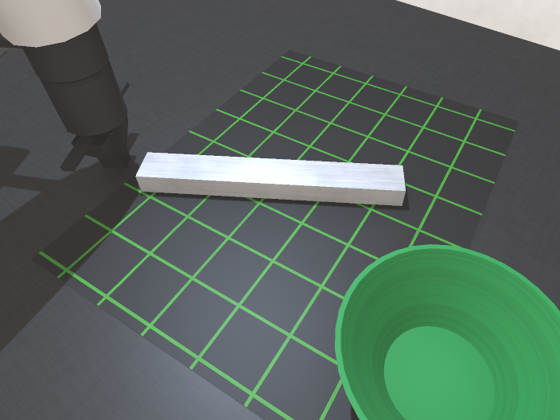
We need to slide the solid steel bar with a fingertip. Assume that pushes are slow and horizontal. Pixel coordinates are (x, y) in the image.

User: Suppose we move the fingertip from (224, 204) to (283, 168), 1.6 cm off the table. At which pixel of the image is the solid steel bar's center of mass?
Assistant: (271, 178)

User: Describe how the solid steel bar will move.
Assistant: It slides along with almost no turn.
